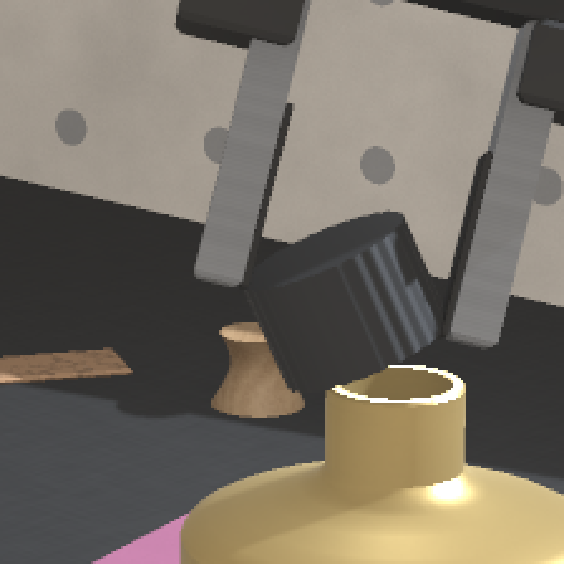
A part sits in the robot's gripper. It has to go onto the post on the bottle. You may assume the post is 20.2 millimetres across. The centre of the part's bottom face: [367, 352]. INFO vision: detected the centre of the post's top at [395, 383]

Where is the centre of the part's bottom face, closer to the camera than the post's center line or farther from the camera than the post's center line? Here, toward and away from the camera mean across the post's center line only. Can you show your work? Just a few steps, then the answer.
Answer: Leading end at [367, 352], post at [395, 383]
Gap along the axis ≈ 7.3 mm
Pushed straight on, it lands at [366, 402]
Its miss has a component of 19.3 px closer to the camera
Scale that way ≈ 2.02 px/mm
Offset = 19.3 / 2.02 = 9.6 mm
So: Closer
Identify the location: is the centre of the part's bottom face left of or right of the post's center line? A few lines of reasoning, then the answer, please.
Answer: Leading end at [367, 352], post at [395, 383]
Gap along the axis ≈ 7.3 mm
Pushed straight on, it lands at [366, 402]
Its miss has a component of 29.1 px left
Scale that way ≈ 7.02 px/mm
Offset = 29.1 / 7.02 = 4.1 mm
So: Left
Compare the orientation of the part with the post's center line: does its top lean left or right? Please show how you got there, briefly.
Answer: Leading end at [367, 352]
10 mm back along its center line: [339, 289]
If it were straight, that would be at [368, 284]
The difference has a component of 29.0 px left
At about 7.15 px/mm, that's 29.0 / 7.15 = 4.1 mm
Its top leans asin(4.1 / 10) = 24° that way, so its leading end points right
So: Left
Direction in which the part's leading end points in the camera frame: [0.42, 0.88, 0.22]
